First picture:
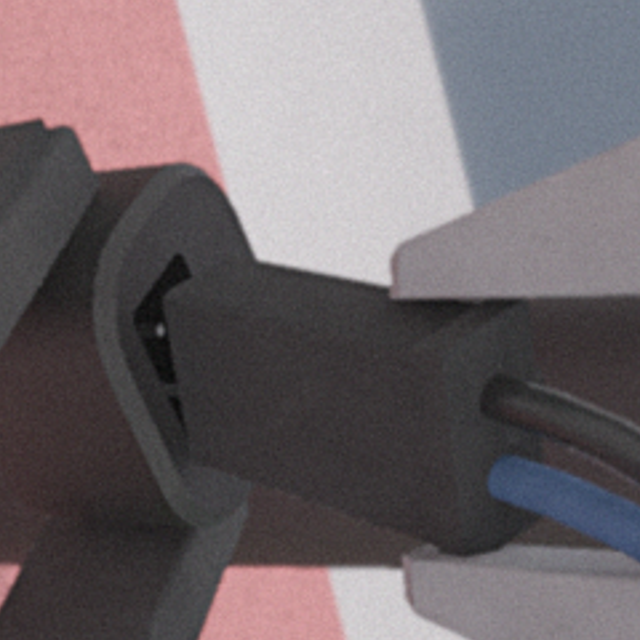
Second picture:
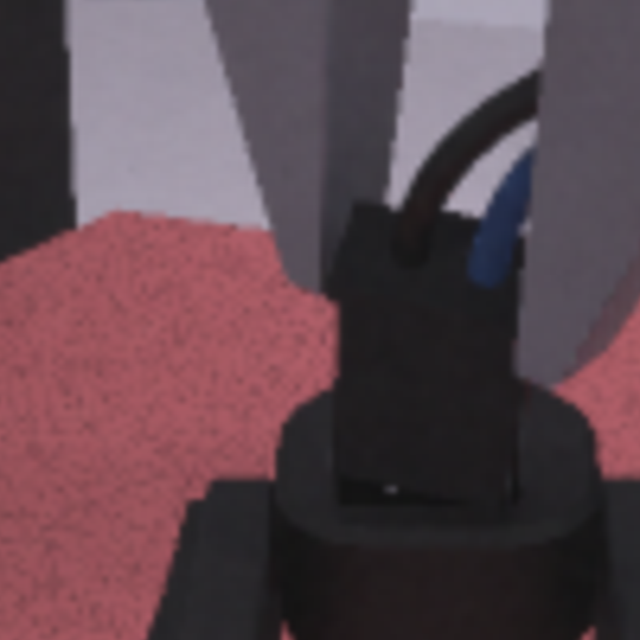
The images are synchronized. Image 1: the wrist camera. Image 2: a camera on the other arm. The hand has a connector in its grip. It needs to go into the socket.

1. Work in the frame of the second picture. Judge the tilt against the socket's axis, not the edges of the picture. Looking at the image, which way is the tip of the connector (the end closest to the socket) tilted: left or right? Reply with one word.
left

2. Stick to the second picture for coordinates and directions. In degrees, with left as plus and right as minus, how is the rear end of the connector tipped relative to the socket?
-4°

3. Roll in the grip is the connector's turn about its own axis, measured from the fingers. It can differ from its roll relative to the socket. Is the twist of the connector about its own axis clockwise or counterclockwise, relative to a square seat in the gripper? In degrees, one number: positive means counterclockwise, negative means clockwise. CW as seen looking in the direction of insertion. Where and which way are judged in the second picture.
21

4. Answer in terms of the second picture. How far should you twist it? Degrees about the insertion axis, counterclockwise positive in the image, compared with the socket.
+12

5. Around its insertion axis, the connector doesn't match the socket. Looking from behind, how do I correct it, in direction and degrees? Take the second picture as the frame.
Counter-clockwise by 12°

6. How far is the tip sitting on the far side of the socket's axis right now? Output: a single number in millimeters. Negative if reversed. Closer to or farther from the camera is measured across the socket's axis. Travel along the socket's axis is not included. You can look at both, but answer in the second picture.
0.0

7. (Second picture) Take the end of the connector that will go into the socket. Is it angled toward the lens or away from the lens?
Away from the lens
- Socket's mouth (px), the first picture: (191, 360)
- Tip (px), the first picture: (212, 359)
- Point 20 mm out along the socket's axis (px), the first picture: (446, 358)
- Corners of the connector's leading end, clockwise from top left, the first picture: (158, 294), (235, 250), (263, 420), (190, 466)
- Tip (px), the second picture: (427, 454)
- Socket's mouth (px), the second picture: (427, 471)
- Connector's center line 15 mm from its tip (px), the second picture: (439, 340)
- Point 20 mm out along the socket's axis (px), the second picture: (428, 273)
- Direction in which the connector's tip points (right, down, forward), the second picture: [-0.06, 0.72, 0.69]
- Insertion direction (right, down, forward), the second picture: [0.00, 0.88, 0.47]
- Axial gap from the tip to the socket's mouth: 1.9 mm
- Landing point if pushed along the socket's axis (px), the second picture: (427, 471)
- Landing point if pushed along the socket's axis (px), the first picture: (191, 359)
